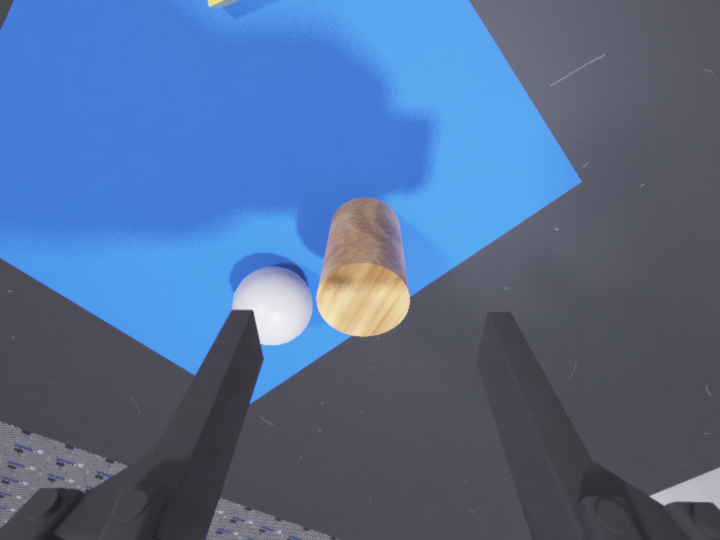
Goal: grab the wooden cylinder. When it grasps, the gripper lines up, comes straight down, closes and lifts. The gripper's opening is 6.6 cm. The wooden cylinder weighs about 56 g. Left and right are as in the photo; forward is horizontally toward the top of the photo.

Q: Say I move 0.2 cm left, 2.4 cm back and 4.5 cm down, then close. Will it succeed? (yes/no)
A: no
